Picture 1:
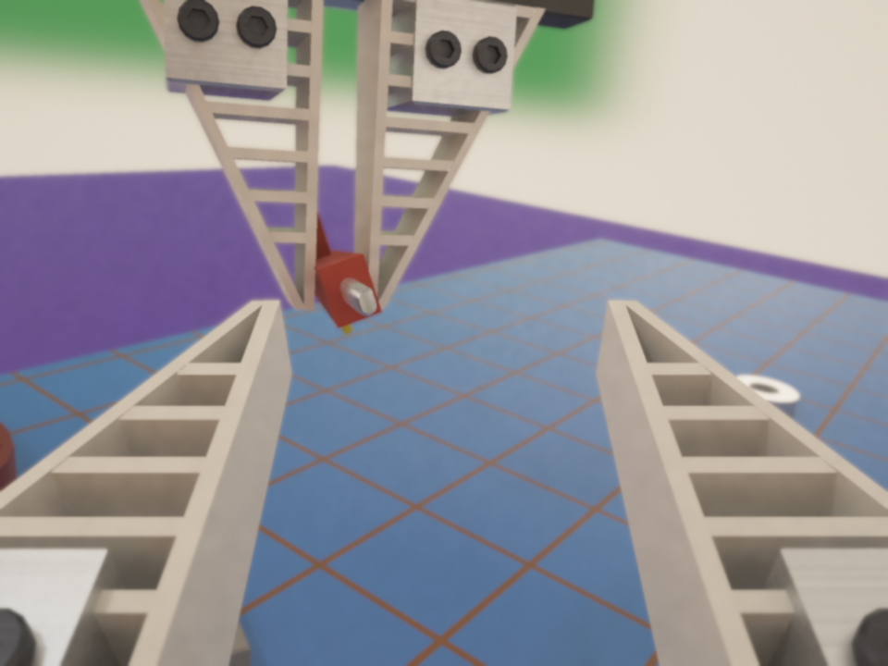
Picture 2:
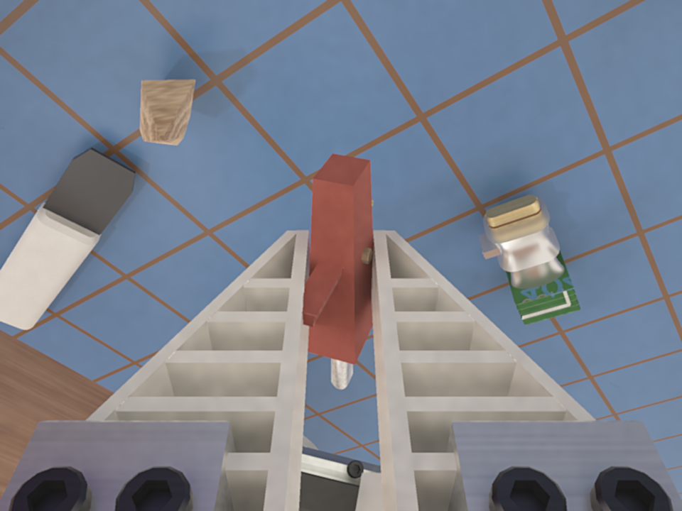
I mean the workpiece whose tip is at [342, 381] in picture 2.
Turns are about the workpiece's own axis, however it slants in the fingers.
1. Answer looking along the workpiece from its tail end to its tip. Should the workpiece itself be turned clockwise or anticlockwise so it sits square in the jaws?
Anticlockwise
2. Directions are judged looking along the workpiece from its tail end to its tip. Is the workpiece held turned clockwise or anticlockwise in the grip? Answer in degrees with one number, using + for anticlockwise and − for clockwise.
-20
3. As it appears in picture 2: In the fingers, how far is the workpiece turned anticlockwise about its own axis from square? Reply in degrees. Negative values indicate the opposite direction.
-20
